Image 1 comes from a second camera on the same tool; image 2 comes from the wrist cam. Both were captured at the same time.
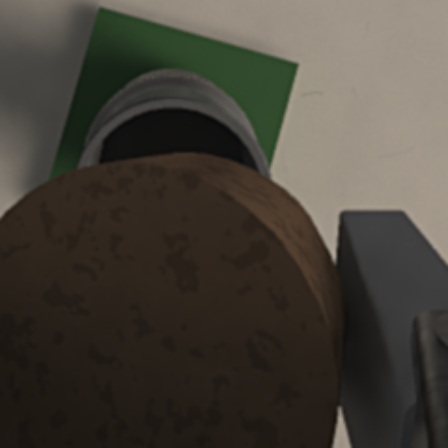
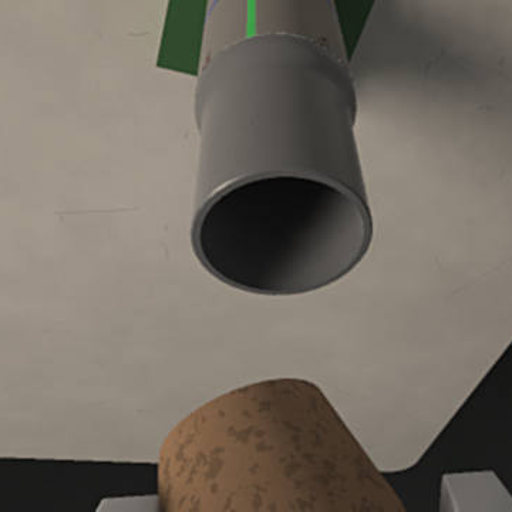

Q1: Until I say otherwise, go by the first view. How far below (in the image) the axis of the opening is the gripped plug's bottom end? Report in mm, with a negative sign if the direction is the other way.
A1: 1.1
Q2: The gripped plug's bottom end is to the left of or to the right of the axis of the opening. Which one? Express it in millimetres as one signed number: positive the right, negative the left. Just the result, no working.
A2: 6.8
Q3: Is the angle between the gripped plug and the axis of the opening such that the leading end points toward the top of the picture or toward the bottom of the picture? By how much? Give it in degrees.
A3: 1° down
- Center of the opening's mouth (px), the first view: [172, 199]
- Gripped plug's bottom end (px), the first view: [229, 267]
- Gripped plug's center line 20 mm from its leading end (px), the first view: [183, 314]
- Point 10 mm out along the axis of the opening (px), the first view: [172, 211]
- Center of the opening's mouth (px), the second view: [282, 238]
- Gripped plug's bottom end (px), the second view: [245, 430]
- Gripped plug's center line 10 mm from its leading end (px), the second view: [267, 500]
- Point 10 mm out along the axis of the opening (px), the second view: [285, 278]
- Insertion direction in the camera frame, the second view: [-0.09, -0.64, 0.76]
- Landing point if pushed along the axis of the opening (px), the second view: [247, 235]
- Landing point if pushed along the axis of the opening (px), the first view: [211, 206]
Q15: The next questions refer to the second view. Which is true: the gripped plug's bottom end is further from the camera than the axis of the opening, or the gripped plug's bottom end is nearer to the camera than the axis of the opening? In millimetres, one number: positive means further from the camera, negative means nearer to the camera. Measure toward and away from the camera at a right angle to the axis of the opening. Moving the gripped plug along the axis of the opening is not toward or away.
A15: -1.2
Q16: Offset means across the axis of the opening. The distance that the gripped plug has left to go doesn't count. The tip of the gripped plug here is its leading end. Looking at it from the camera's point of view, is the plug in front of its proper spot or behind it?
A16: front
